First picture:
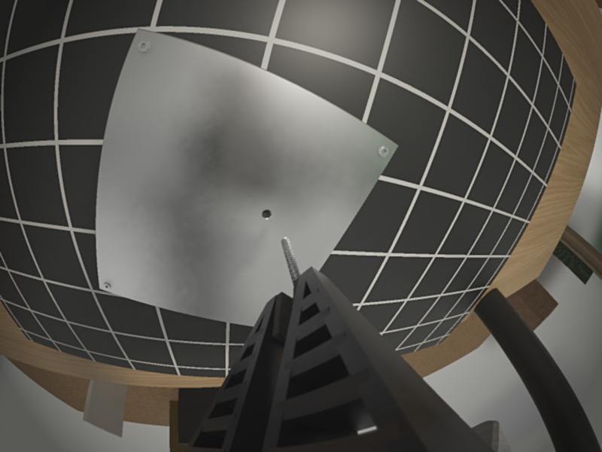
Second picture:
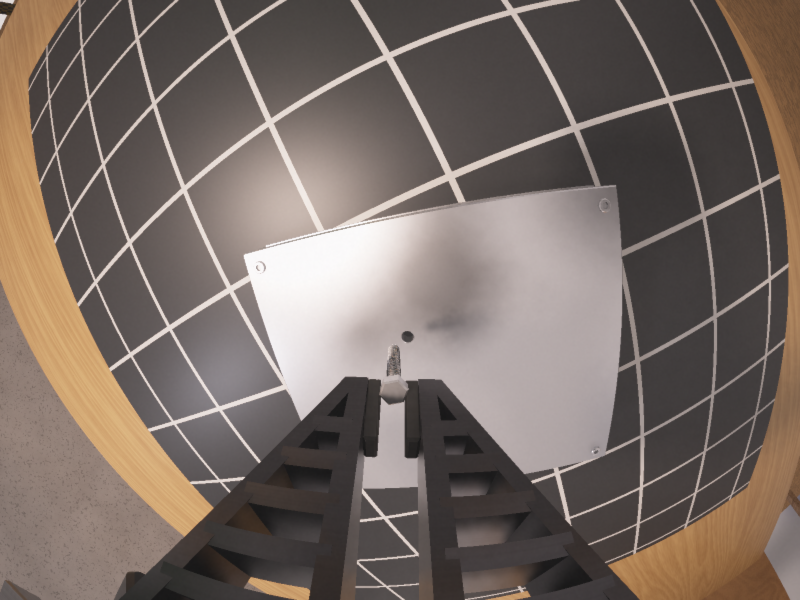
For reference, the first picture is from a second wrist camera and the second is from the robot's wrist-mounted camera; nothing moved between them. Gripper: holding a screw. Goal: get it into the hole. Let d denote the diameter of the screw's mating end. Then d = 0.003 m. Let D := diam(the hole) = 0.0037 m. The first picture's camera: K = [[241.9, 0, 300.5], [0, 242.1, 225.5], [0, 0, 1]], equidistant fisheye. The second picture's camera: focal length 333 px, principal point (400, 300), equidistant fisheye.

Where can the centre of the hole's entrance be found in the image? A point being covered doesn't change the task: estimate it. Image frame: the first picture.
(266, 214)

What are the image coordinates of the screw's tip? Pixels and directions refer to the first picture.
(285, 240)

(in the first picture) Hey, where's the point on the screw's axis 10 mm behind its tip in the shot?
(292, 264)

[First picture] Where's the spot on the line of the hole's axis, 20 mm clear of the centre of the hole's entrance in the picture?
(273, 246)

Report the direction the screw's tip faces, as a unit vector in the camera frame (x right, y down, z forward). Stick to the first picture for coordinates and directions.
[-0.26, -0.68, 0.69]

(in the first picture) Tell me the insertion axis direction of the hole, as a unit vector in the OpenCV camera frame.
[-0.22, -0.53, 0.82]

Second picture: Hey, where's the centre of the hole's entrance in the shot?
(407, 337)

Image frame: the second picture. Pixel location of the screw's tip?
(393, 349)

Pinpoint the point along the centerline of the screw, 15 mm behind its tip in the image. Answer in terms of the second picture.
(393, 371)

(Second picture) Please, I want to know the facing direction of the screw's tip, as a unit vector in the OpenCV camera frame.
[-0.01, -0.16, 0.99]

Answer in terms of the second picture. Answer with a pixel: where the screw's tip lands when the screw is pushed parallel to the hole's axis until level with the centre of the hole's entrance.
(401, 325)

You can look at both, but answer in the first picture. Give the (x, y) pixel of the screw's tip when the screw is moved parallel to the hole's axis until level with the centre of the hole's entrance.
(277, 215)

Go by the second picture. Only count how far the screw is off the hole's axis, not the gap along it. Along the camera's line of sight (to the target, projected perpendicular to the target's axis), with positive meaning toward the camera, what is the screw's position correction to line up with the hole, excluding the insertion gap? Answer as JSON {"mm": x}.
{"mm": -3.3}

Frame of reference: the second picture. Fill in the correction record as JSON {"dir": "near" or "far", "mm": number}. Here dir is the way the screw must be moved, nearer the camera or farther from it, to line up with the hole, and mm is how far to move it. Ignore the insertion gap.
{"dir": "far", "mm": 3.3}

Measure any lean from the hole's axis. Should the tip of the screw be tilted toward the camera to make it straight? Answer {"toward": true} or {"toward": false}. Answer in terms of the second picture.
{"toward": true}

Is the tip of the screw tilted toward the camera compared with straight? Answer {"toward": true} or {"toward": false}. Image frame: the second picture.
{"toward": false}

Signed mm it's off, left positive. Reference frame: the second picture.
2.8 mm

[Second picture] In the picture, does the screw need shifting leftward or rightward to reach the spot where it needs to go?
It needs shifting rightward.

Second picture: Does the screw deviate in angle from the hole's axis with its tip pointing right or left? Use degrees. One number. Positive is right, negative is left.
-5.1

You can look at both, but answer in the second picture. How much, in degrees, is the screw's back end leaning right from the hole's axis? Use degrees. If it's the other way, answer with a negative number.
5.1
